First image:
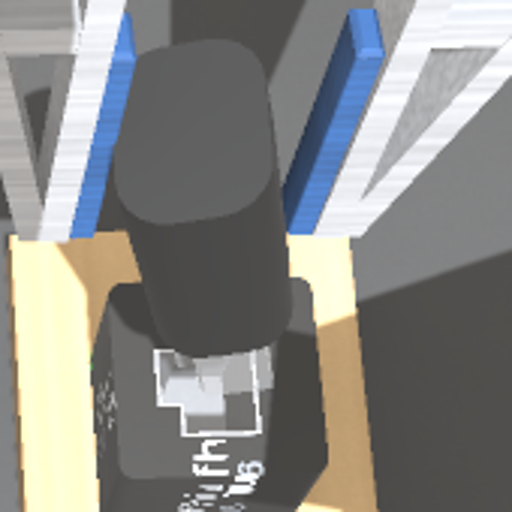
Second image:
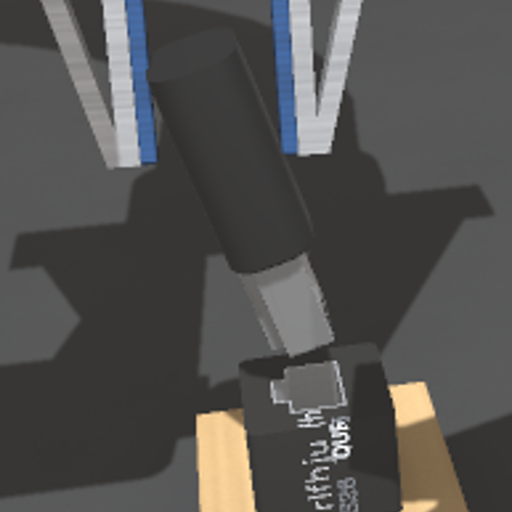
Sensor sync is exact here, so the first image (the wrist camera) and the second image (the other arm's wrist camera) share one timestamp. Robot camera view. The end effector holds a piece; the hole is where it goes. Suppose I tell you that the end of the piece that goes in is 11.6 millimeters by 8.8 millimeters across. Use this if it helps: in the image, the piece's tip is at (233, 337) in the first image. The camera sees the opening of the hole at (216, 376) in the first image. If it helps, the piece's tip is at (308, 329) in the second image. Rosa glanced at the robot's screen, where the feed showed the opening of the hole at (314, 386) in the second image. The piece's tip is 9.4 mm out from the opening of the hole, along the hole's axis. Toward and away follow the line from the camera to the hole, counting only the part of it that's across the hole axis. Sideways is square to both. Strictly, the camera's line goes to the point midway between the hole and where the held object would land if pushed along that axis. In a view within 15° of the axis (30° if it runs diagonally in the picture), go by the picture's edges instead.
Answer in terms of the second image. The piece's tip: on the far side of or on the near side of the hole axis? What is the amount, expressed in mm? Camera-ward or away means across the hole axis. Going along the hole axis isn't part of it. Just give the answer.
0.2 mm to the far side
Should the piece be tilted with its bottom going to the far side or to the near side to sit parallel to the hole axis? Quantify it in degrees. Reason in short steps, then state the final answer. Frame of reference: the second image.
If it were straight, the piece would be seen about 62° from end-on
It's seen about 60° from end-on
Its top leans 62 - 60 = 2° to the near side, so its bottom points to the far side
Answer: 2° to the near side
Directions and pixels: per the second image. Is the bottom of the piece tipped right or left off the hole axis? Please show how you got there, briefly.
Bottom at (308, 329)
30 mm back along its center line: (231, 150)
If it were straight, that would be at (287, 134)
The difference has a component of 57.7 px left
At about 7.61 px/mm, that's 57.7 / 7.61 = 7.6 mm
Its top leans asin(7.6 / 30) = 15° that way, so its bottom points right
Answer: Right
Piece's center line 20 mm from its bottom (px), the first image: (216, 256)
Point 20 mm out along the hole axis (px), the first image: (255, 292)
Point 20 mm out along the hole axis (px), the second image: (301, 264)
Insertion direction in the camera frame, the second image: [0.02, 0.91, 0.41]
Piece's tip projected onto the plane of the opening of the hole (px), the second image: (314, 386)
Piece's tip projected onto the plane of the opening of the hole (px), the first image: (216, 374)
